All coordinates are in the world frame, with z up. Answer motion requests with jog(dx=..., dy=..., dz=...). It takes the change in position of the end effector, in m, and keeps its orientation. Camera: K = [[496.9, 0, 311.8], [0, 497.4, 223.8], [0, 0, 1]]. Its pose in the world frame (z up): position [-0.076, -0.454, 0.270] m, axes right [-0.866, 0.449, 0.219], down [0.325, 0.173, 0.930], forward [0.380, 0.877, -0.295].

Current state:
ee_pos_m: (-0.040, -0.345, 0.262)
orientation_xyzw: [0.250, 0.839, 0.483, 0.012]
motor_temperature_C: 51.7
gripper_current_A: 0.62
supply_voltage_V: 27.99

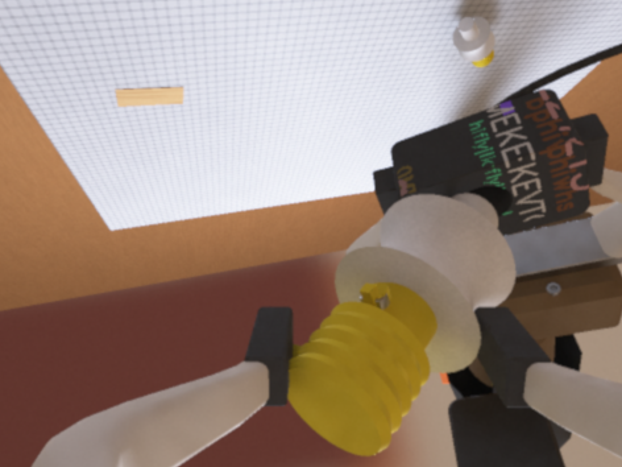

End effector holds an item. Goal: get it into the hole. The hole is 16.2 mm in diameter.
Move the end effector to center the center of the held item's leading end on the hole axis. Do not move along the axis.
jog(dx=-0.004, dy=0.002, dz=0.001)
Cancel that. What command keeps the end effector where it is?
jog(dx=0.000, dy=0.000, dz=0.000)
